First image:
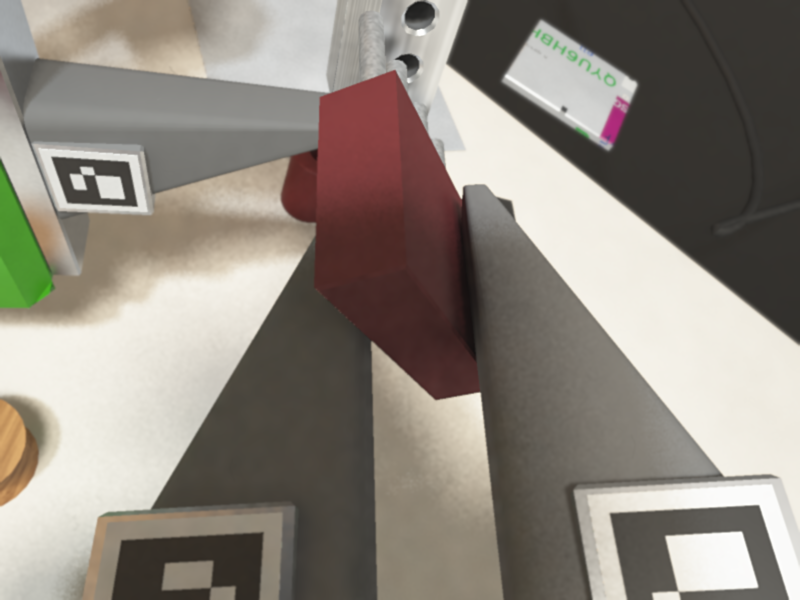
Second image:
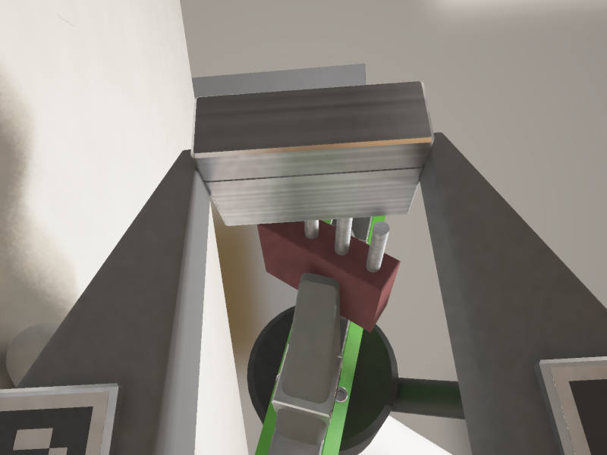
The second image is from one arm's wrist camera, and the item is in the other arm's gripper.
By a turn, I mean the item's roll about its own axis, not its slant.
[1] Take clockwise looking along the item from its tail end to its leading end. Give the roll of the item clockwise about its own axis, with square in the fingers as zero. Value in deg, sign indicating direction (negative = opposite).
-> -19
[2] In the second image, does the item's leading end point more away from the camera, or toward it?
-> Toward
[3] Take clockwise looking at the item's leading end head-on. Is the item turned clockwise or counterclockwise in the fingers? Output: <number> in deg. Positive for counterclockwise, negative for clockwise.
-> -19
